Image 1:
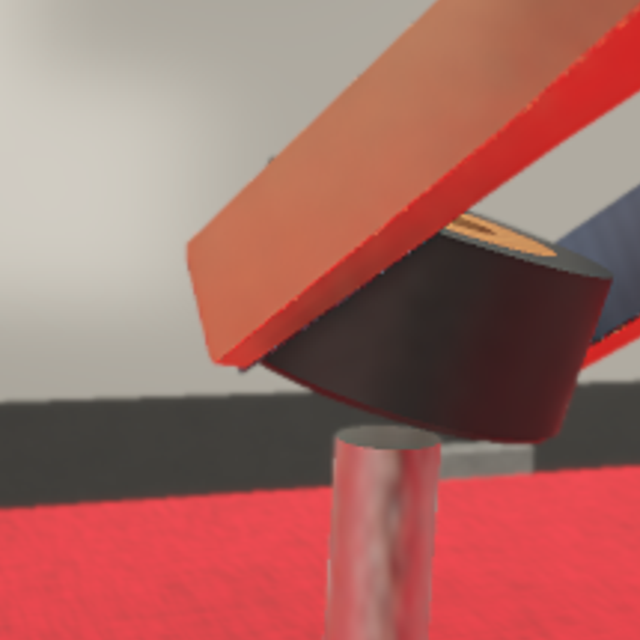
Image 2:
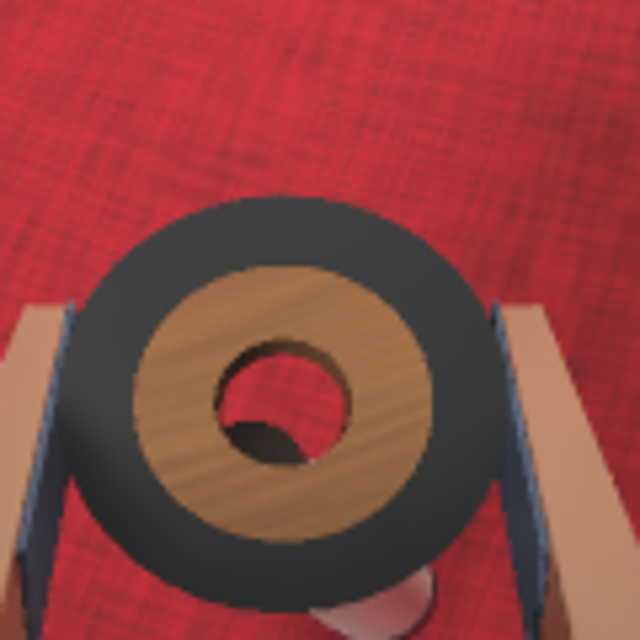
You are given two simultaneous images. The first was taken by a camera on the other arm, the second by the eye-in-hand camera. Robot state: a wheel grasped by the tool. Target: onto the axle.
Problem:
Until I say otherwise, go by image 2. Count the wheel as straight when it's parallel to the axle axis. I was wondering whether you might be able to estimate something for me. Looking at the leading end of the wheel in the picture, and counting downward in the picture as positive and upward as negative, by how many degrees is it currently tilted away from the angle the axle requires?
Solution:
-11°
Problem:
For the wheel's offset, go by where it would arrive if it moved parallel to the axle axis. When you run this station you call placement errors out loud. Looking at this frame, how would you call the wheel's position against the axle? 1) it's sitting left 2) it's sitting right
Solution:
2
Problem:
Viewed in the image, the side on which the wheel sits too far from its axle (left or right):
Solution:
Right
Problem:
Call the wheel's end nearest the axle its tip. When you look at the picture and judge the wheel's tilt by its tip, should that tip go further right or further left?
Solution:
The tip should go further right.
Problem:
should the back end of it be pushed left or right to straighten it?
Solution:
left
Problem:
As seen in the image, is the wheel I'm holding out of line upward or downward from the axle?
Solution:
upward
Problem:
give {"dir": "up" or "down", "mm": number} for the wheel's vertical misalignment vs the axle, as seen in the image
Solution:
{"dir": "up", "mm": 4.5}
